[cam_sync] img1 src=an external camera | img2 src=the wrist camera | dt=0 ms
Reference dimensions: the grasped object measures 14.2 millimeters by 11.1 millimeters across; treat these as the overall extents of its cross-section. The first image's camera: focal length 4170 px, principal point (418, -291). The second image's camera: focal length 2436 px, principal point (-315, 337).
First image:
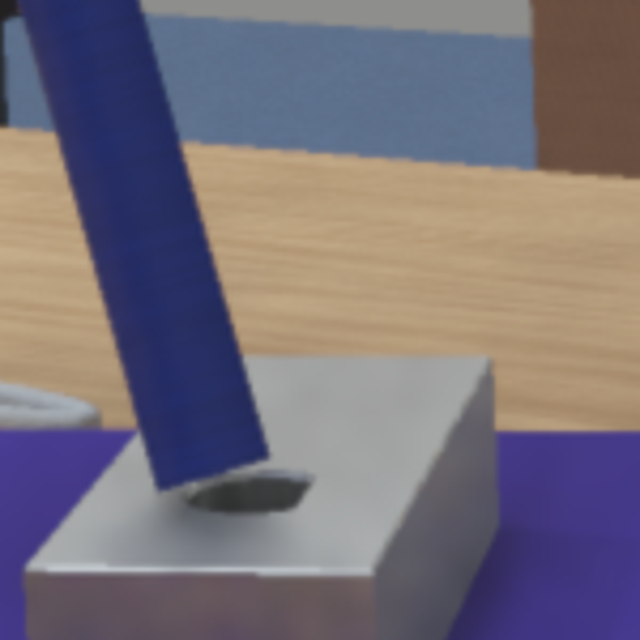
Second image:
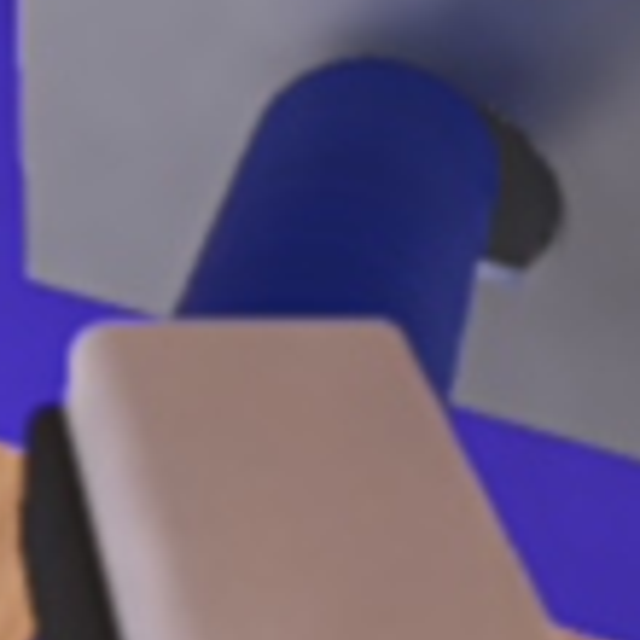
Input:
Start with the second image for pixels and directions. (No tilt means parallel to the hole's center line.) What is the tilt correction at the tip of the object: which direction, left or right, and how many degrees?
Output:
Right, 5.3°

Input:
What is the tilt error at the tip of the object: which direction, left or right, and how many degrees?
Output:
Left, 5.3°

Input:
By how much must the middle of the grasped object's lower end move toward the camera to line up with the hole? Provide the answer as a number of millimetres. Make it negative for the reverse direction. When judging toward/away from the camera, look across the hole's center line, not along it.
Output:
-2.3

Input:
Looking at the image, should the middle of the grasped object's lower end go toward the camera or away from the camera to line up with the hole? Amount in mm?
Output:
2.3 mm away

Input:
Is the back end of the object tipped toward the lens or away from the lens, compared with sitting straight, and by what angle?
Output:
Toward the lens, 19.0°

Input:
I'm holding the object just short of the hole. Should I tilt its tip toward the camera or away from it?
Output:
Toward the camera.

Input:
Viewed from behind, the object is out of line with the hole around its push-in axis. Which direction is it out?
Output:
Counterclockwise

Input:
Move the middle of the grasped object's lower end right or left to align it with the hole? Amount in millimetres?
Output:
3.7 mm right

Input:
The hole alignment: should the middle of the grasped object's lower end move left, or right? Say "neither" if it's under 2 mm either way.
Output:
right
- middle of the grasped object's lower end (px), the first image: (222, 472)
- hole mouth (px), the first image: (259, 491)
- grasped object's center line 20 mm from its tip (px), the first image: (168, 286)
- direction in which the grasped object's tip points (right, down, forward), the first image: [0.28, 0.95, -0.14]
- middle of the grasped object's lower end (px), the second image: (368, 170)
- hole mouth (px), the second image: (427, 196)
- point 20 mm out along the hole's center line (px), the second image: (305, 416)
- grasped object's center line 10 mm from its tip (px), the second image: (345, 241)
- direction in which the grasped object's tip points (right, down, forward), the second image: [0.36, -0.45, 0.82]
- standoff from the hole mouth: 2.8 mm
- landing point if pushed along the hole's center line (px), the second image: (385, 142)
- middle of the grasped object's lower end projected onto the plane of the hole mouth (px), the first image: (223, 499)
